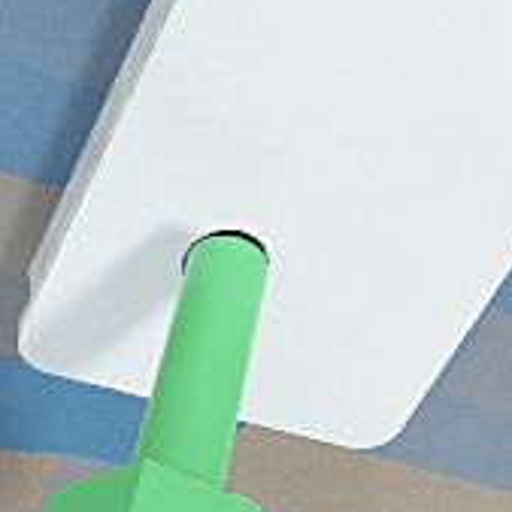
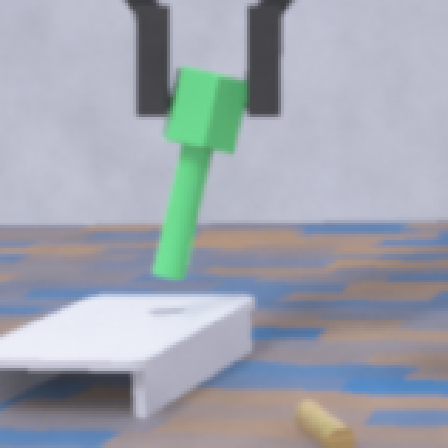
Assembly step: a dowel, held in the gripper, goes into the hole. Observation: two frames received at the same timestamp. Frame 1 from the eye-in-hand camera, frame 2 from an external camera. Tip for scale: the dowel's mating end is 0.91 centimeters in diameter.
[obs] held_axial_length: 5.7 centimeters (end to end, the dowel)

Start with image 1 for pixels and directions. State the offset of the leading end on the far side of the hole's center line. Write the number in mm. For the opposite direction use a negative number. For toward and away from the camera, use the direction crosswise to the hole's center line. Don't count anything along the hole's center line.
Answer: -9.0
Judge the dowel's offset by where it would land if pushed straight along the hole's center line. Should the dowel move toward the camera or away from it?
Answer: away
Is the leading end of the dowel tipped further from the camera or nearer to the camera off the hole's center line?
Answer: Nearer
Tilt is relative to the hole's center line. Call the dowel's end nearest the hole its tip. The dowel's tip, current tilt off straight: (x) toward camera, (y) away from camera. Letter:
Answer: x
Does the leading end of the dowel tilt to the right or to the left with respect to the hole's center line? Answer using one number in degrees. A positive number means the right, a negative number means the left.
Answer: 17
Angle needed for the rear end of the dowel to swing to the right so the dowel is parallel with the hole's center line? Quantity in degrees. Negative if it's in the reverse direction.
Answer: 17
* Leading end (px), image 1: (228, 266)
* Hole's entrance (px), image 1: (225, 265)
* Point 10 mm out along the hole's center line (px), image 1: (236, 318)
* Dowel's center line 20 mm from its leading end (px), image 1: (196, 399)
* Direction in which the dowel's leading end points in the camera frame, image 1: [0.21, -0.63, 0.75]
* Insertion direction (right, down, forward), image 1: [-0.08, -0.58, 0.81]
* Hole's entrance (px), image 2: (167, 311)
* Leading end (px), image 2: (168, 276)
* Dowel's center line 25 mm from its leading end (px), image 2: (188, 188)
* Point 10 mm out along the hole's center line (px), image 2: (164, 276)
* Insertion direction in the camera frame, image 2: [0.08, 0.97, 0.22]
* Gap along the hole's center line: 11.5 mm
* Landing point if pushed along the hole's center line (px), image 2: (171, 316)
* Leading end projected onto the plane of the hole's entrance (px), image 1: (216, 206)
